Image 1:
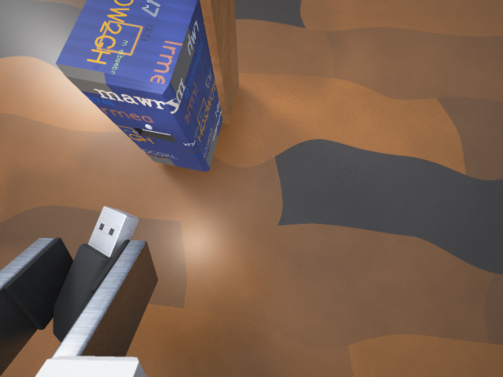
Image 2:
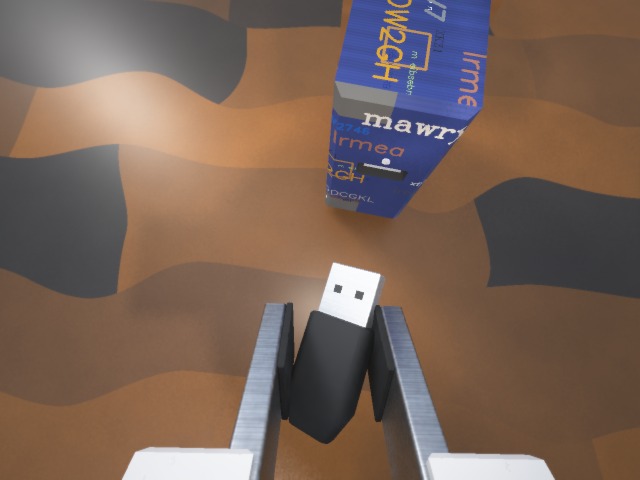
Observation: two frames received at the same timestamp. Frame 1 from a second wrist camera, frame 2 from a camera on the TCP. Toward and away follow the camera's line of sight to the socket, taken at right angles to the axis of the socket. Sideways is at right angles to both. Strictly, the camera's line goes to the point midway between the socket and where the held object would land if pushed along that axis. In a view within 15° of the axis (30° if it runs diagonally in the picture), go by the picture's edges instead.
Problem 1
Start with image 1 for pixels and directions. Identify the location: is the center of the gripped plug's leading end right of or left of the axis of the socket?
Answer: left
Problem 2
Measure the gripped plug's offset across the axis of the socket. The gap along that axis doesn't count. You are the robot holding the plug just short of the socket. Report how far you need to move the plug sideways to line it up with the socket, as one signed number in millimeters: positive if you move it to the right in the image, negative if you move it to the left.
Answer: +2 mm
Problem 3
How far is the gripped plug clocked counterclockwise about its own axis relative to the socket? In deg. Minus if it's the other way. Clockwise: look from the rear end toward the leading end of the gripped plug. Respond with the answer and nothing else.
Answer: 27
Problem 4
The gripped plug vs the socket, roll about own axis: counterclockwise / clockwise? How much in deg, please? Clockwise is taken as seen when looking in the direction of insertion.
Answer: counterclockwise, 27°
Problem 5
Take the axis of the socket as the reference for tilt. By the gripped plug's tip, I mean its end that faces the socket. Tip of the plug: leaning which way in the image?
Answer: Right
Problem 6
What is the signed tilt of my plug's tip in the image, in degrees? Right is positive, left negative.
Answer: 3°
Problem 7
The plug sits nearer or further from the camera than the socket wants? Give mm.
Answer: Nearer, 1 mm.
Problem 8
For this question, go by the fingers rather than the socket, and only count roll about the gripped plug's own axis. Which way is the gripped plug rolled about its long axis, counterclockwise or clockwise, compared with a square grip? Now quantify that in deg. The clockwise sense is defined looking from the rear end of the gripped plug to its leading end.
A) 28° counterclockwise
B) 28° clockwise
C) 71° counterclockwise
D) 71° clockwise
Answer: A
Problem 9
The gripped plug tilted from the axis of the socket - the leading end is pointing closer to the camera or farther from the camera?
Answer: closer
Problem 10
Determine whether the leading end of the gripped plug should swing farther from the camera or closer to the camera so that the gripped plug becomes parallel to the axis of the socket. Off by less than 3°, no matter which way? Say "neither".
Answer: farther
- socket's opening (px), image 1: [156, 135]
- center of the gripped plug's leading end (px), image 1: [121, 211]
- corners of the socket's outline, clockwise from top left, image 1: [133, 127], [172, 134], [177, 142], [141, 135]
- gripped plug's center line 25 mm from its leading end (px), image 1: [87, 297]
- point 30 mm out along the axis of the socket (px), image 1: [126, 224]
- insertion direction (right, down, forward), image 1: [0.20, -0.95, 0.23]
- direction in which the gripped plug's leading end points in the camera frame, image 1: [0.30, -0.94, 0.14]
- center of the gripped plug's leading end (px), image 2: [359, 269]
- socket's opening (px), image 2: [381, 172]
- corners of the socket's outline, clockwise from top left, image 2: [358, 162], [408, 171], [402, 181], [355, 172]
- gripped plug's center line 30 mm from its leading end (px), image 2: [319, 401]
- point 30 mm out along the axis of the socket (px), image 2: [362, 285]
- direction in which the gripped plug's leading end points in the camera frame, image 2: [0.30, -0.94, 0.14]
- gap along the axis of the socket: 27 mm
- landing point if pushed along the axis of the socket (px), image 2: [376, 167]
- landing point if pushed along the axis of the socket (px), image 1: [149, 131]
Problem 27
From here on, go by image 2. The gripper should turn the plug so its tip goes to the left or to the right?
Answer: So the tip goes to the left.
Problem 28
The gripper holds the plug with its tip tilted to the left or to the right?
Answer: The tip is tilted to the right.
